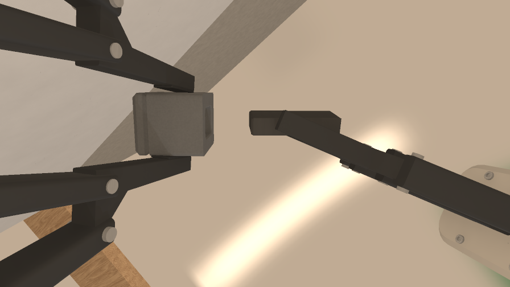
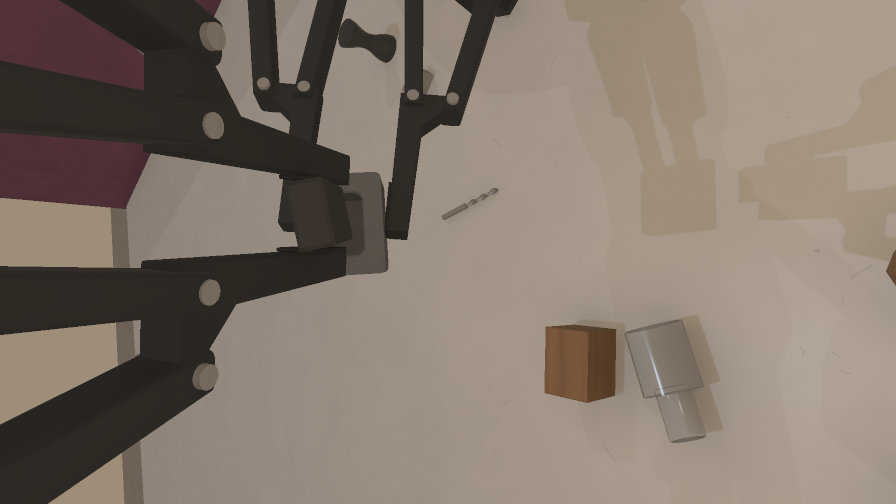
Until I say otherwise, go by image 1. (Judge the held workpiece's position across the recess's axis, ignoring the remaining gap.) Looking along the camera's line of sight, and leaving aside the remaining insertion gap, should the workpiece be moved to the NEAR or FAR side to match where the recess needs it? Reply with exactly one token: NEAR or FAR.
FAR
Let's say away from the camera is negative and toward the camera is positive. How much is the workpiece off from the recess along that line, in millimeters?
+1.0 mm
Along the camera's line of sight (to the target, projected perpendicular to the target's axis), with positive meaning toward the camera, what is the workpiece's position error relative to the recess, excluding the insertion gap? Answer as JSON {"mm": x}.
{"mm": 1.0}
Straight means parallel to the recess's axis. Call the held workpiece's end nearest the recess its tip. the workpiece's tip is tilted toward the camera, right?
yes
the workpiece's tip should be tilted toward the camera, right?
no
